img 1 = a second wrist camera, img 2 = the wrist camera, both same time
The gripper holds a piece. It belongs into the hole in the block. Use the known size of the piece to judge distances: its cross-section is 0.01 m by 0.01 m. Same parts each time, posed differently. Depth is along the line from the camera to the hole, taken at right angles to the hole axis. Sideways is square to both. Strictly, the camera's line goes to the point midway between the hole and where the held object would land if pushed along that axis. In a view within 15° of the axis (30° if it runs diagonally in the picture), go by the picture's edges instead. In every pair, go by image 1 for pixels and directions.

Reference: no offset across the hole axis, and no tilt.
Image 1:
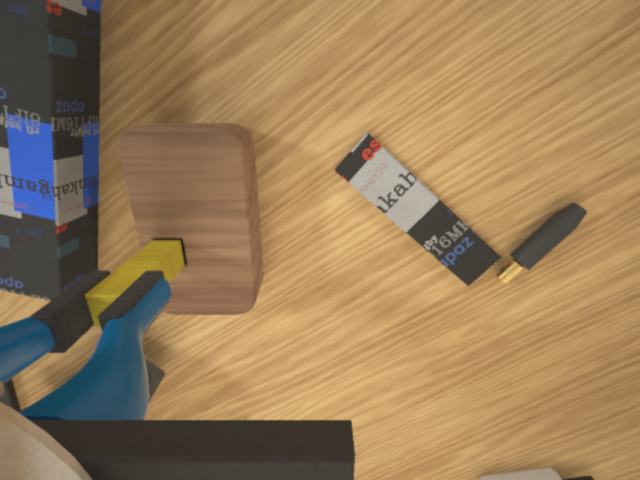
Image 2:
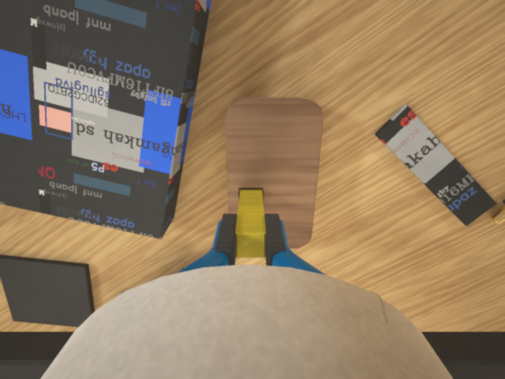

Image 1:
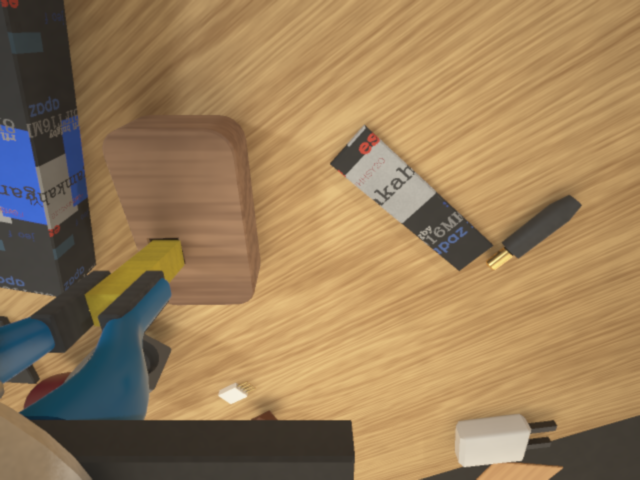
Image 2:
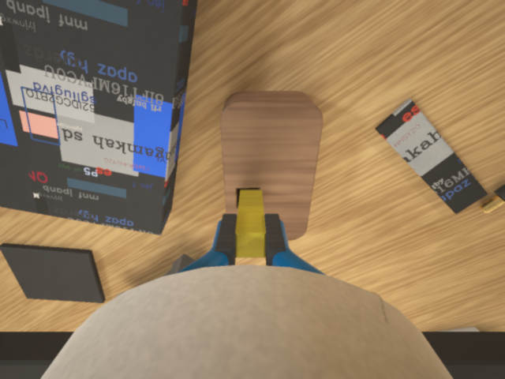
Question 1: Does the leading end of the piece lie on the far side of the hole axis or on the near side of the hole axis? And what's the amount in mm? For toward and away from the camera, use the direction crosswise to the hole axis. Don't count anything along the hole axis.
1 mm to the near side
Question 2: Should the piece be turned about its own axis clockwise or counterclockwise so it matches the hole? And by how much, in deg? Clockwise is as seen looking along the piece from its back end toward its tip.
0 degrees
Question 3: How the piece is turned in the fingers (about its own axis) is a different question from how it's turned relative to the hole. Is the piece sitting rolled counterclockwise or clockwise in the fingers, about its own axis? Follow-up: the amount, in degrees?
0 degrees
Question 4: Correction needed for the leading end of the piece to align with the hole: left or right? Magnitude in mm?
1 mm left
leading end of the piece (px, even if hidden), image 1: (169, 252)

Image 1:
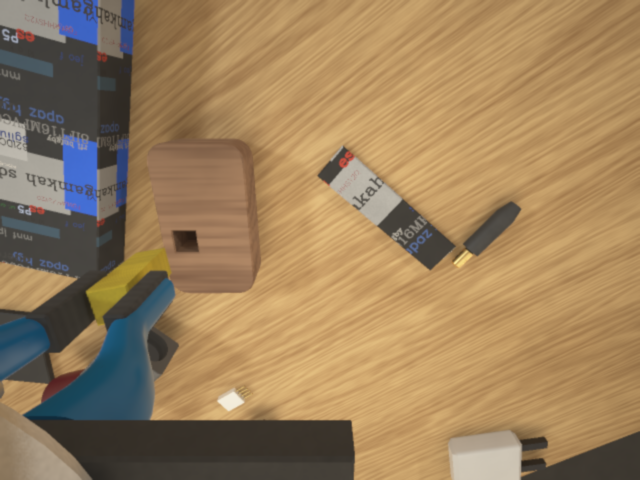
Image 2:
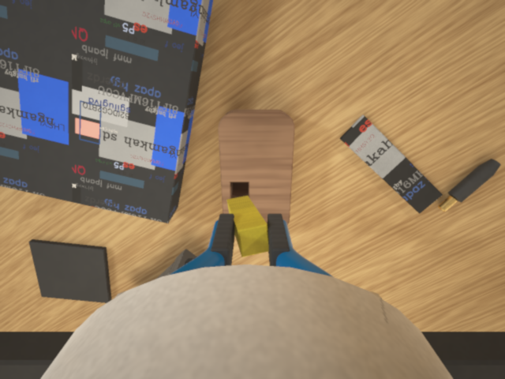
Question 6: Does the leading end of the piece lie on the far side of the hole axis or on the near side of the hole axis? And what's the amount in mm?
4 mm to the near side
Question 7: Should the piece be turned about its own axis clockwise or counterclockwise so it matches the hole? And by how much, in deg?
7 degrees clockwise
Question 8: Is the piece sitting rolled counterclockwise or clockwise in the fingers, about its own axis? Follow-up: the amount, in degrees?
8 degrees counterclockwise
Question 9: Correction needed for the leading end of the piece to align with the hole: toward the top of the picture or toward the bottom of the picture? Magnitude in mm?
3 mm down
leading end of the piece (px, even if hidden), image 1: (154, 262)

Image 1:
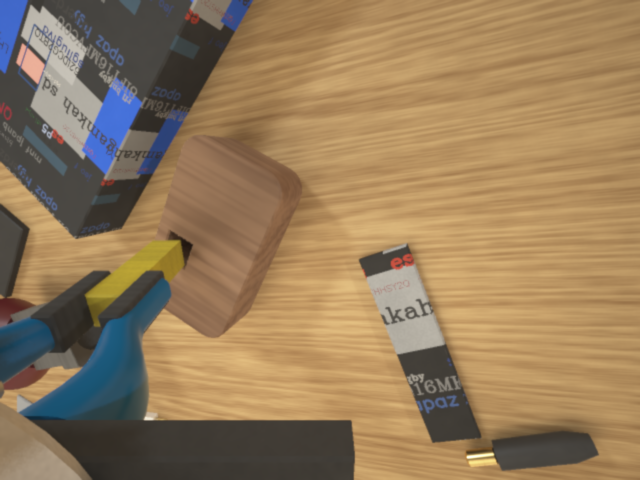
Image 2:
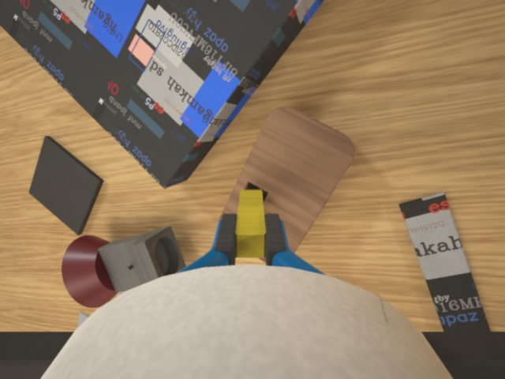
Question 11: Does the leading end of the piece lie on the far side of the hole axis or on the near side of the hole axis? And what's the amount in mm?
0 mm
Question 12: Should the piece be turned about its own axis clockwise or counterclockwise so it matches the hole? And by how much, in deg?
25 degrees clockwise
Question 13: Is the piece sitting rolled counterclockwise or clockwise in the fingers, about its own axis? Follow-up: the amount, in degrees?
0 degrees
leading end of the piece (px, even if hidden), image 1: (169, 252)

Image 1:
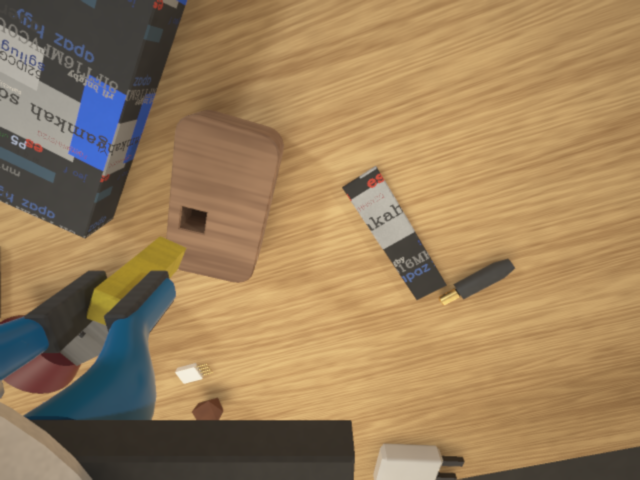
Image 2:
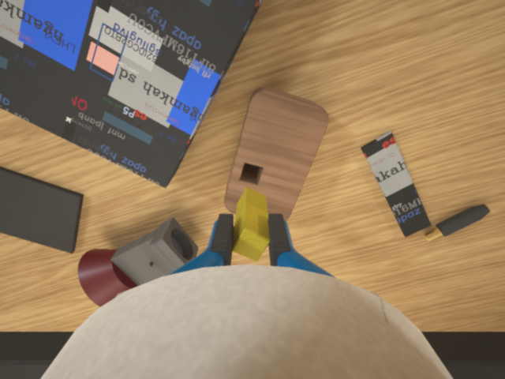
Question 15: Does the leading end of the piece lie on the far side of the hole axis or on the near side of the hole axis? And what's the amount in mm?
1 mm to the far side
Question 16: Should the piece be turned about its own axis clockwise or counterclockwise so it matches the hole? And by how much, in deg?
12 degrees counterclockwise
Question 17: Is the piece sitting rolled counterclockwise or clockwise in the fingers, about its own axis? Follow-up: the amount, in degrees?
28 degrees clockwise
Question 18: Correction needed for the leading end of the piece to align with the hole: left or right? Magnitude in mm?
1 mm left
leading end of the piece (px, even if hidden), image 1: (169, 252)

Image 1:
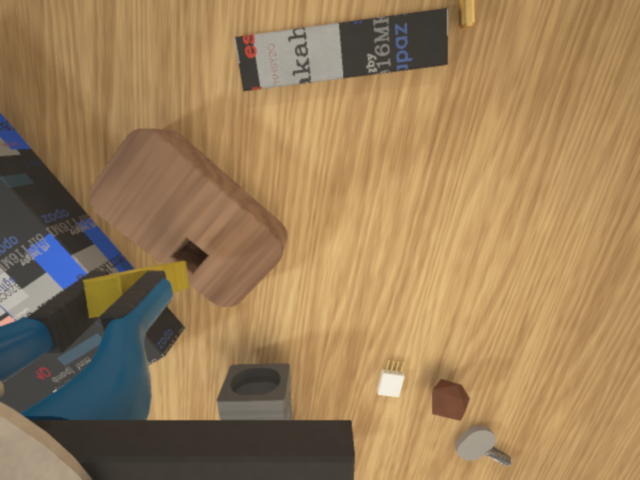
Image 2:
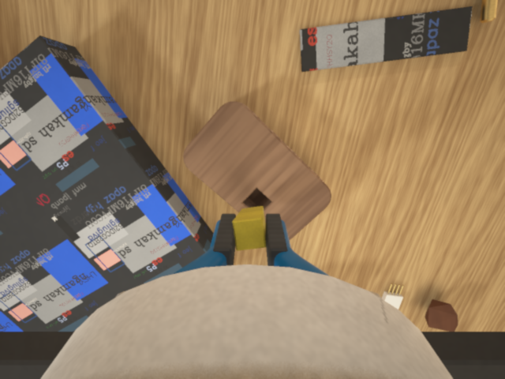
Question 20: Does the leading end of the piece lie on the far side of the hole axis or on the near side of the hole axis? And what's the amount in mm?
3 mm to the far side
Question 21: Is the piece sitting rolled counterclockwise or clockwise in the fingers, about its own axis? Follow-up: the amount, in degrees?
8 degrees counterclockwise
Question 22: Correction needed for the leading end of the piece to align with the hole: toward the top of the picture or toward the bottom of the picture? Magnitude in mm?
2 mm up
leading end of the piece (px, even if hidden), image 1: (175, 275)
